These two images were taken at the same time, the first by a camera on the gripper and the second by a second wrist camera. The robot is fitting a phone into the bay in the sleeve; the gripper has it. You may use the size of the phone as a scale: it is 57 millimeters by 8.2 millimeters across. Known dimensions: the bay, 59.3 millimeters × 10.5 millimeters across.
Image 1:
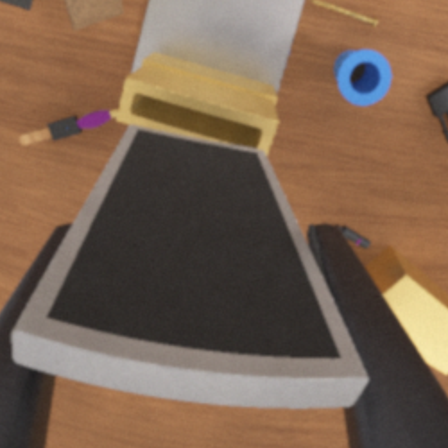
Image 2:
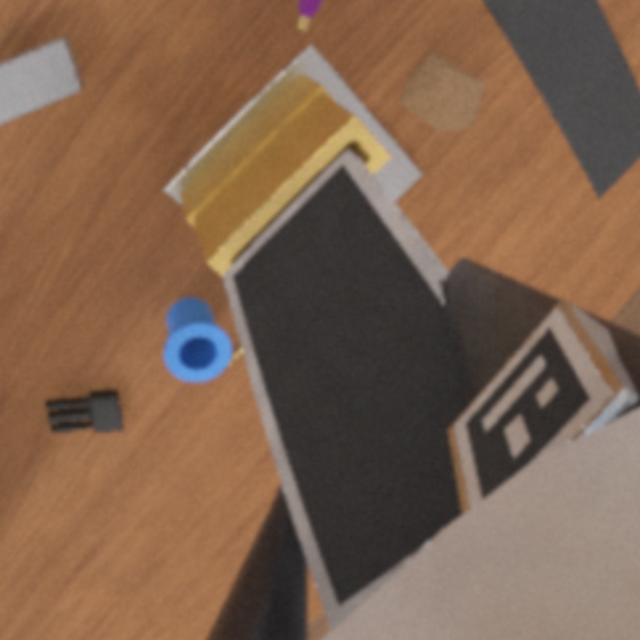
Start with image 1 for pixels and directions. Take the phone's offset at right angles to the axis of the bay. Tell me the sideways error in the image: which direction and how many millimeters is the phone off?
Right, 4 mm
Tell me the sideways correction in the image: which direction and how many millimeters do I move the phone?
Left, 4 mm
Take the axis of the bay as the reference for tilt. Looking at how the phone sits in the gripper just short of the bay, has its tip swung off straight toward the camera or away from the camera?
Its tip has swung 4° away from the camera.
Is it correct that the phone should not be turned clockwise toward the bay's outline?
No
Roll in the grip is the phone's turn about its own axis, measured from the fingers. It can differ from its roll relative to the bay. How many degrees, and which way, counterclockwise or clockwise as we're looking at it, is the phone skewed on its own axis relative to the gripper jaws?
12 degrees clockwise
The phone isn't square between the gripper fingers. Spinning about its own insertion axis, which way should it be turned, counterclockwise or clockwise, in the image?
counterclockwise
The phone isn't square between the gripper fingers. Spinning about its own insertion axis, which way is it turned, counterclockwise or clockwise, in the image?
clockwise
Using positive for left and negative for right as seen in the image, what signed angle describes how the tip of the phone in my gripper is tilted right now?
5°
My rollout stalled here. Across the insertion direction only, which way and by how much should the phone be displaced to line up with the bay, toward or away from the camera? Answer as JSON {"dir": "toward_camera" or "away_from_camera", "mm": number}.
{"dir": "toward_camera", "mm": 6}
